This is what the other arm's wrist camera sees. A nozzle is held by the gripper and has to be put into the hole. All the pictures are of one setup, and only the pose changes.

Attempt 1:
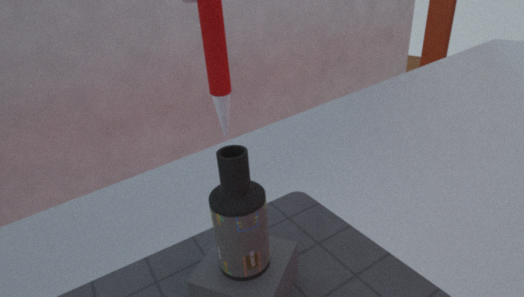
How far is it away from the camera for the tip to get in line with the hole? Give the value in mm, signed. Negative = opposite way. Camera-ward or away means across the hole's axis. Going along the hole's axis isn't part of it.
0.3
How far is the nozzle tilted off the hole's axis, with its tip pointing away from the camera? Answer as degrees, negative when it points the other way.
0
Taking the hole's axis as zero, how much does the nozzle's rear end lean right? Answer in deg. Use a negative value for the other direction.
0
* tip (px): [226, 136]
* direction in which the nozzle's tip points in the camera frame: [0.07, 0.89, 0.45]

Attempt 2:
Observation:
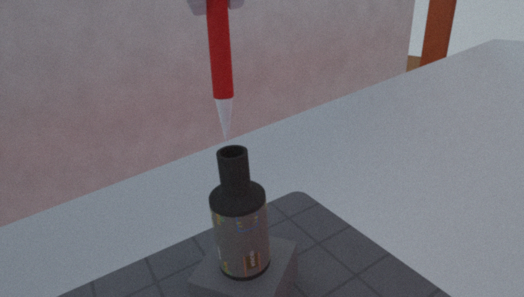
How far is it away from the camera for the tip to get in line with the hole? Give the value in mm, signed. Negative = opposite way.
-3.6
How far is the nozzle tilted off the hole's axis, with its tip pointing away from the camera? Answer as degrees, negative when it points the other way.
-10
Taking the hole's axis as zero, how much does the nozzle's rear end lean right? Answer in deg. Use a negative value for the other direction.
3
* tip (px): [227, 140]
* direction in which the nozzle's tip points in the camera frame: [0.04, 0.95, 0.29]

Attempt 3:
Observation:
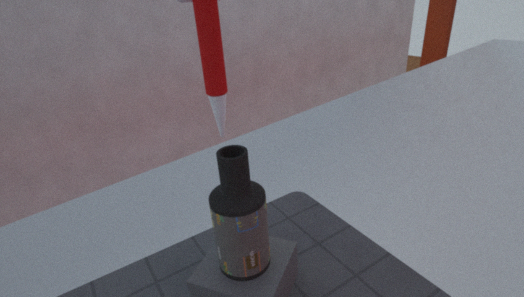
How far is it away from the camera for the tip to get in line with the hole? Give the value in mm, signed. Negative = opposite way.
1.0
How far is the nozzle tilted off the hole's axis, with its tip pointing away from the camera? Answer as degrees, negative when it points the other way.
0
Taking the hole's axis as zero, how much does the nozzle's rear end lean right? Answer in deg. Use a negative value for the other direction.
0
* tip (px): [222, 136]
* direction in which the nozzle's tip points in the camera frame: [0.06, 0.89, 0.45]

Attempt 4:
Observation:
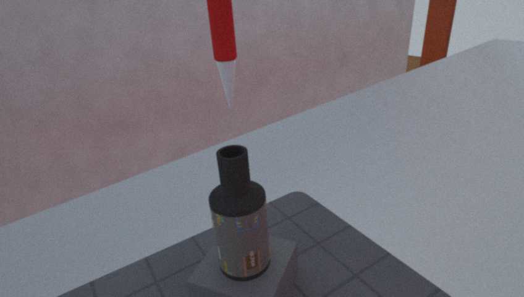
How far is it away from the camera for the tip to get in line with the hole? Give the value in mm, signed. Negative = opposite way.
3.4
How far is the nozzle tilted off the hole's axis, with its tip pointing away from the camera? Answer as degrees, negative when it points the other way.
0
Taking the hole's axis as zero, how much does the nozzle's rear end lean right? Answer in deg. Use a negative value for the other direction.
0
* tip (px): [231, 106]
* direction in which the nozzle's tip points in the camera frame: [0.06, 0.89, 0.45]
